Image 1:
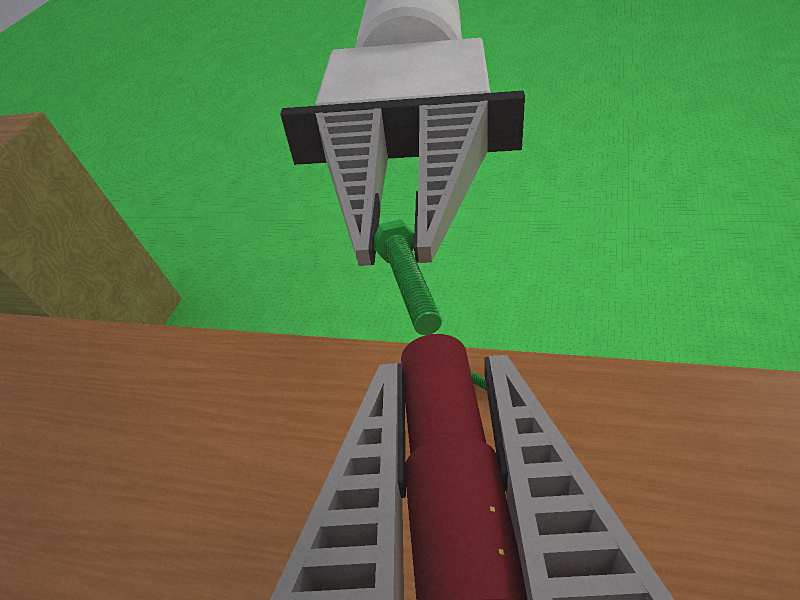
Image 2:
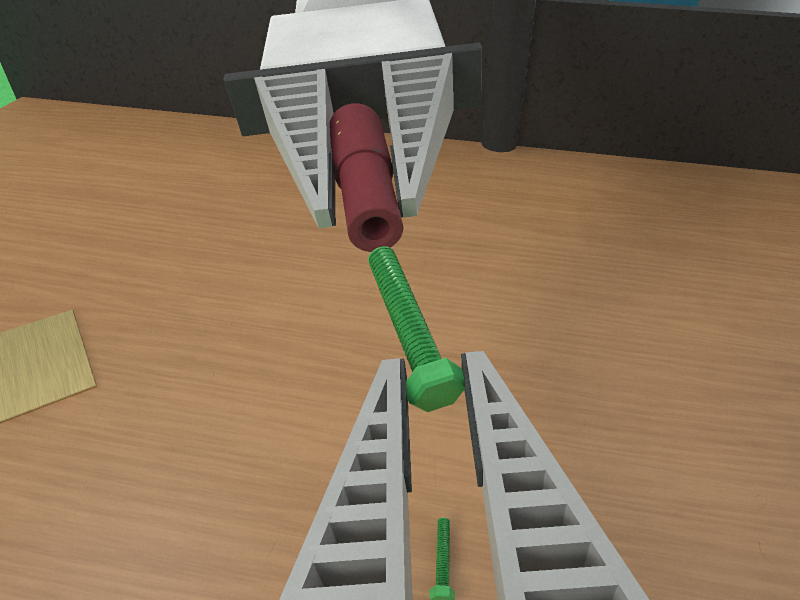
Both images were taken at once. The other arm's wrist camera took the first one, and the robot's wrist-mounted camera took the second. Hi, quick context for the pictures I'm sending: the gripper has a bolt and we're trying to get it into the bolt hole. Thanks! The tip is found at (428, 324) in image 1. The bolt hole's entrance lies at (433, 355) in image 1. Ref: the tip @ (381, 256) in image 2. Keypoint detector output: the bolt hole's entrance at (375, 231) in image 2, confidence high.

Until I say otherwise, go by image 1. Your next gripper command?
Tilt the bolt's rear end 9° right and 4° toward the camera, pivoting on its tip. Then push it straight in.

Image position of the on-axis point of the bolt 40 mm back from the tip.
(397, 248)

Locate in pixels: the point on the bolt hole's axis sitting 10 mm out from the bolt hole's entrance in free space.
(429, 328)

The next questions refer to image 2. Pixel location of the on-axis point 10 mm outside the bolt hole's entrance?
(380, 253)

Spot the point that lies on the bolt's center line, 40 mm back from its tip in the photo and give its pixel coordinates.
(429, 370)

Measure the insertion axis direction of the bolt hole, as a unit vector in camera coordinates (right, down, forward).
[-0.17, -0.71, 0.69]

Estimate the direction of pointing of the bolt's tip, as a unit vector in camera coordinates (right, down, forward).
[-0.31, -0.72, 0.62]

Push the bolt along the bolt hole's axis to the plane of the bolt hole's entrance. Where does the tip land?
(376, 231)

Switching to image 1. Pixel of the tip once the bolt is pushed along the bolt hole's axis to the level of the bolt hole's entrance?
(433, 355)

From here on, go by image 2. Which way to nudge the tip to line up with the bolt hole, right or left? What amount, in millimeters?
Left, 0.1 mm
